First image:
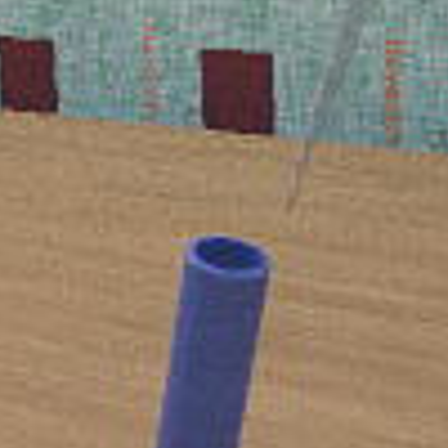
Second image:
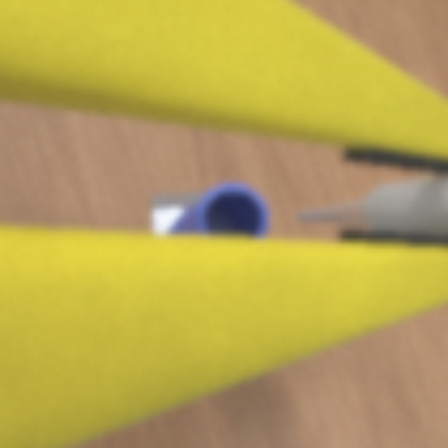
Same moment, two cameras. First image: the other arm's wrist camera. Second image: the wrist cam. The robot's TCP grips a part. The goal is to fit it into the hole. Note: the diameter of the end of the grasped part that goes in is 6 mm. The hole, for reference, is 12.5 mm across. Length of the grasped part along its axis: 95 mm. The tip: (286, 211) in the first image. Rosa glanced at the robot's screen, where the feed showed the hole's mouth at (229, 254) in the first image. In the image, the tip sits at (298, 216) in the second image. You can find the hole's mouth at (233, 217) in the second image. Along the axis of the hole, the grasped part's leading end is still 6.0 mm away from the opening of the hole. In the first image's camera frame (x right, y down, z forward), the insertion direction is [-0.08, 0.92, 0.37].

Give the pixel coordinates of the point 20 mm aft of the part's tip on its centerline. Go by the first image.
(320, 111)

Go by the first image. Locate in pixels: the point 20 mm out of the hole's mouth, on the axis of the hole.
(246, 152)

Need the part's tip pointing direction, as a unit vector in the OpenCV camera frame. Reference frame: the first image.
[-0.22, 0.91, 0.35]

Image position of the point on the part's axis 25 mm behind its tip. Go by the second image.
(335, 214)

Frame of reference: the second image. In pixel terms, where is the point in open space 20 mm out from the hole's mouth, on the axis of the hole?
(244, 209)

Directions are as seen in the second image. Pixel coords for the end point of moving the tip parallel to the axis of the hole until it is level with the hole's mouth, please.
(293, 219)

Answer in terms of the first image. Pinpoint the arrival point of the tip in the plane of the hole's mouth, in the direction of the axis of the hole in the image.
(280, 240)

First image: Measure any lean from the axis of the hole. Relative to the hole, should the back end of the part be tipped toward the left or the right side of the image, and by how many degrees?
Toward the left side, 7.8 degrees

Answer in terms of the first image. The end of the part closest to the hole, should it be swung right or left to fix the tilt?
It should be swung right.

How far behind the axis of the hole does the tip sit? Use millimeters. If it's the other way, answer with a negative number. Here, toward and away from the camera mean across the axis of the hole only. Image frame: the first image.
9.5

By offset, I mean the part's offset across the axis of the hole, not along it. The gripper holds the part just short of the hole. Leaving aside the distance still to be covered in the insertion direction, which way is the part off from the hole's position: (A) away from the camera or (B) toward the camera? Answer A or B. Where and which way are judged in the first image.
A

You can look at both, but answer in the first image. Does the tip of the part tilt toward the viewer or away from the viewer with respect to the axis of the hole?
Toward

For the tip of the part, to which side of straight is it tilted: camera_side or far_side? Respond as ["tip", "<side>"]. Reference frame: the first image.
["tip", "camera_side"]

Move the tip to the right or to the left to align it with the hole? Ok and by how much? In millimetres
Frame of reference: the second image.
12.8 mm left

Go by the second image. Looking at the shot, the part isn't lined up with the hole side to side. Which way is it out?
Right
